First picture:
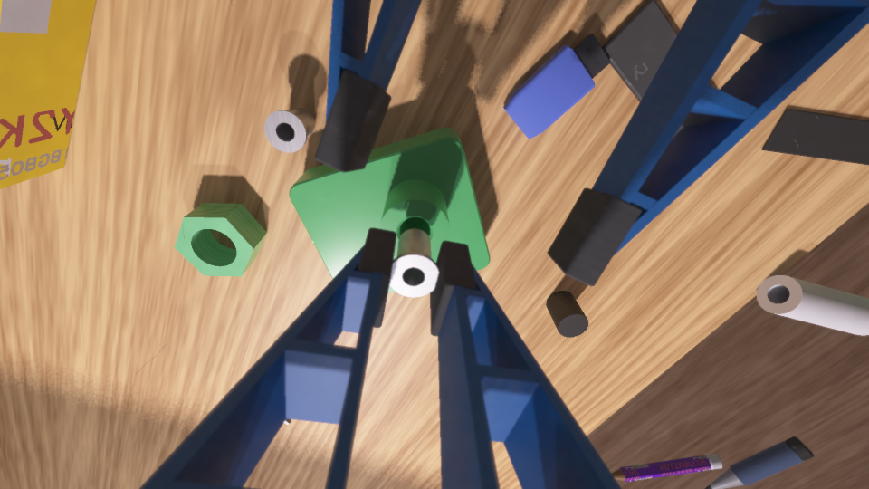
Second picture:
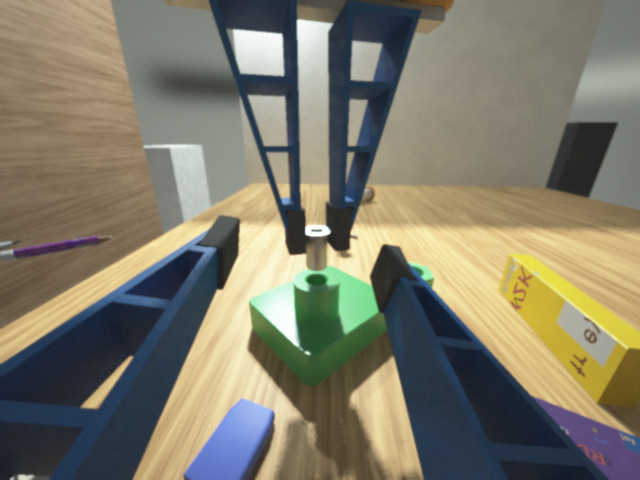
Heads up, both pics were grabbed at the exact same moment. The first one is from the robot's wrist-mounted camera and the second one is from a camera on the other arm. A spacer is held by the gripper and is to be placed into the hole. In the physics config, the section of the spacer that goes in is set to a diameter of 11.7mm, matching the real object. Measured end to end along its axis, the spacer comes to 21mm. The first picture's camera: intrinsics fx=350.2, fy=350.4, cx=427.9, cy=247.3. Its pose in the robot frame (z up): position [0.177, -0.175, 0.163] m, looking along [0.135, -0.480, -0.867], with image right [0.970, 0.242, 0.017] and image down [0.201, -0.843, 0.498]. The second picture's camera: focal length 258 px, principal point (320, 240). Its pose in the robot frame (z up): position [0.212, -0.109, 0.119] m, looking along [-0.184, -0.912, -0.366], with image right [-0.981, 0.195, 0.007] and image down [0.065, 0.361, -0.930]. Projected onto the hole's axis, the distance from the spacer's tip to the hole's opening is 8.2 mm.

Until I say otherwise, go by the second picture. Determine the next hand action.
It's lined up and straight, so guide it straight in.
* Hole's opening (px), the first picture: (415, 232)
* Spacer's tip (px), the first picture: (414, 243)
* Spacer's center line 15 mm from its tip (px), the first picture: (413, 265)
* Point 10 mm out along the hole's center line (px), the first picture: (414, 245)
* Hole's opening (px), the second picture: (316, 279)
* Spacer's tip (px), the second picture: (316, 266)
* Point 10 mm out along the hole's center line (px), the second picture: (316, 263)
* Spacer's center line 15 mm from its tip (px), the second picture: (316, 241)
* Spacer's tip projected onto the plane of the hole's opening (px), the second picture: (316, 279)
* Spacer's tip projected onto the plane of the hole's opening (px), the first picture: (414, 232)
